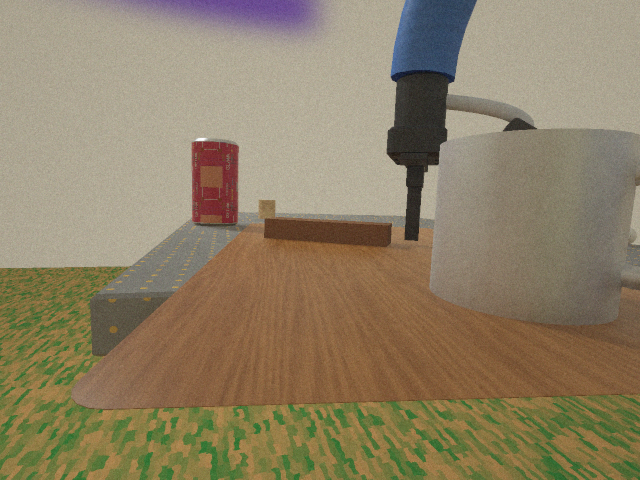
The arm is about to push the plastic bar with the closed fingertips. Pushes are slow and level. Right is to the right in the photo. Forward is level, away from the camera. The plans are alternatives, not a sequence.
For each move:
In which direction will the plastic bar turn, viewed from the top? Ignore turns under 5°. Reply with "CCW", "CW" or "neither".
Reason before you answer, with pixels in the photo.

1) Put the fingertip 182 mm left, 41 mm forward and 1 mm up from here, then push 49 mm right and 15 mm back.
Center of mass: [327, 230]
Path: [246, 228] to [287, 231]
Looking along the push, its line passes 4 mm right of the center of mass.
That leaves almost no lever to turn it.
Answer: neither

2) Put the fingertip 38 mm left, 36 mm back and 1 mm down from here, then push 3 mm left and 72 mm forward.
Center of mass: [327, 230]
Path: [381, 243] to [368, 235]
Looking along the push, its line passes 48 mm right of the center of mass.
Pushing on the right turns it counterclockwise.
Answer: CCW

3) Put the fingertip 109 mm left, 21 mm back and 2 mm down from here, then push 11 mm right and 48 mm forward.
Center of mass: [327, 230]
Path: [306, 240] to [317, 235]
Looking along the push, its line passes 13 mm left of the center of mass.
Pushing on the left turns it clockwise.
Answer: CW

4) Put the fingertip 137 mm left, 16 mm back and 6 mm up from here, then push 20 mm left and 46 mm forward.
Center of mass: [327, 230]
Path: [279, 231] to [266, 226]
Looking along the push, its line passes 57 mm left of the center of mass.
Pushing on the left turns it clockwise.
Answer: CW

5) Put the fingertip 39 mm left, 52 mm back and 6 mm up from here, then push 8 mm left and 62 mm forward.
Center of mass: [327, 230]
Path: [383, 238] to [366, 231]
Looking along the push, its line passes 41 mm right of the center of mass.
Pushing on the right turns it counterclockwise.
Answer: CCW

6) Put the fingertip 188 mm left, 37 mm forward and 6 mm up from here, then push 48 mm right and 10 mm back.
Center of mass: [327, 230]
Path: [240, 224] to [281, 226]
The line of the push goes through the center of mass.
That leaves almost no lever to turn it.
Answer: neither
